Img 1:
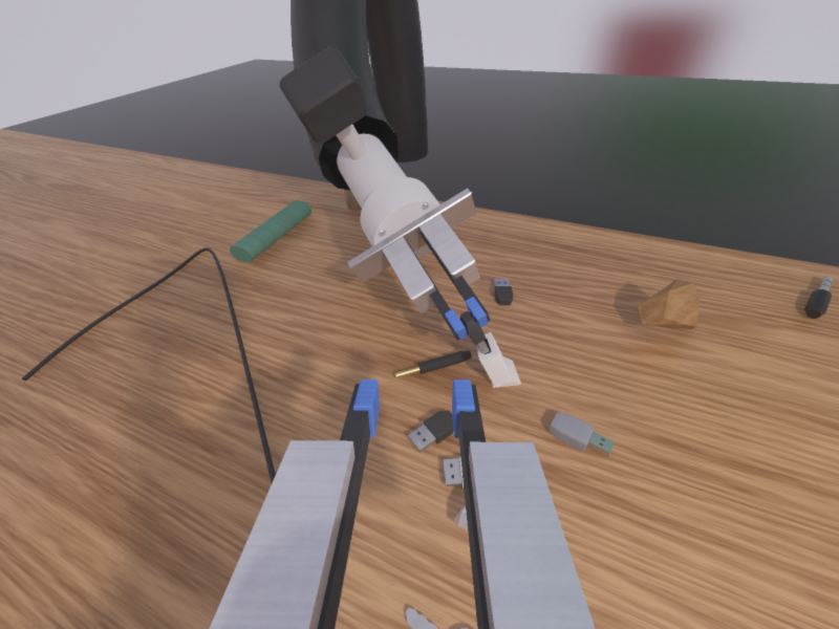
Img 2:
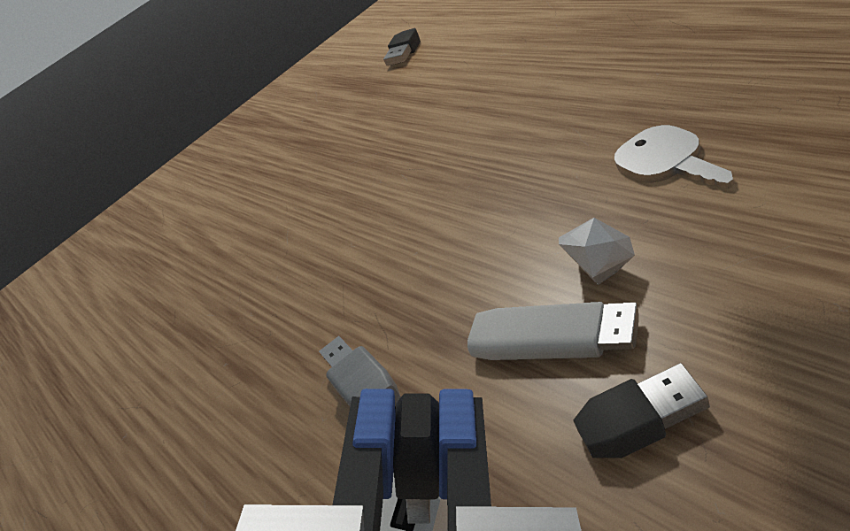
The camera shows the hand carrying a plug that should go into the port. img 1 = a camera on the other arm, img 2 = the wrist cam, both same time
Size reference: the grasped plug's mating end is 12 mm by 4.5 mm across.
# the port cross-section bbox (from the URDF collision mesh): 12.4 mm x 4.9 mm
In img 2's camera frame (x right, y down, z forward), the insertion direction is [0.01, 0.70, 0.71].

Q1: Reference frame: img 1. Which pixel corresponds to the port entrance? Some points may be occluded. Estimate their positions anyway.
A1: (485, 346)

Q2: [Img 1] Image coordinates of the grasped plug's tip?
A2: (482, 347)

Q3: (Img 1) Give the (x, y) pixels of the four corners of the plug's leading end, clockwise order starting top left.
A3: (475, 343), (481, 339), (489, 351), (483, 355)

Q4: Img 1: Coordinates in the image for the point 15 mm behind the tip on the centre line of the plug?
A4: (474, 332)

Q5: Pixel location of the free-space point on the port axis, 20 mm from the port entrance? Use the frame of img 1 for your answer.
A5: (475, 326)

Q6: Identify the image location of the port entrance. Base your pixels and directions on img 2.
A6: (409, 501)

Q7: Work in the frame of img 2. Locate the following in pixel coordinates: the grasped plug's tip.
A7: (419, 495)

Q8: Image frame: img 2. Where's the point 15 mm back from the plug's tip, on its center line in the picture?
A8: (417, 458)

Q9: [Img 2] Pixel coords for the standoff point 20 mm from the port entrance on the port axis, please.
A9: (405, 450)

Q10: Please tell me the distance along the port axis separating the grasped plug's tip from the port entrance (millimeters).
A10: 1.5

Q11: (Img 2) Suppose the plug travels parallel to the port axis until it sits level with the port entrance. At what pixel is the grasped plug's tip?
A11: (419, 499)

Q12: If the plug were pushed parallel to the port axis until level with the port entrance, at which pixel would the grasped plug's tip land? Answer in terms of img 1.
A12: (483, 348)

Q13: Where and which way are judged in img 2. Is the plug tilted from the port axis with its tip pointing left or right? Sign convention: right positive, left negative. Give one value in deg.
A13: 0

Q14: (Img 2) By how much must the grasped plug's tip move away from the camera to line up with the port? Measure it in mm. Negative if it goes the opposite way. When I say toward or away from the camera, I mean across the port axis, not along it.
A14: -0.3

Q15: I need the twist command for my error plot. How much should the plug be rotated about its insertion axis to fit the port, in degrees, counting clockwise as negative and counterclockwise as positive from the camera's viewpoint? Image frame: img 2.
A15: -13°

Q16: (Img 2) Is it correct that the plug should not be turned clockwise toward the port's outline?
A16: No
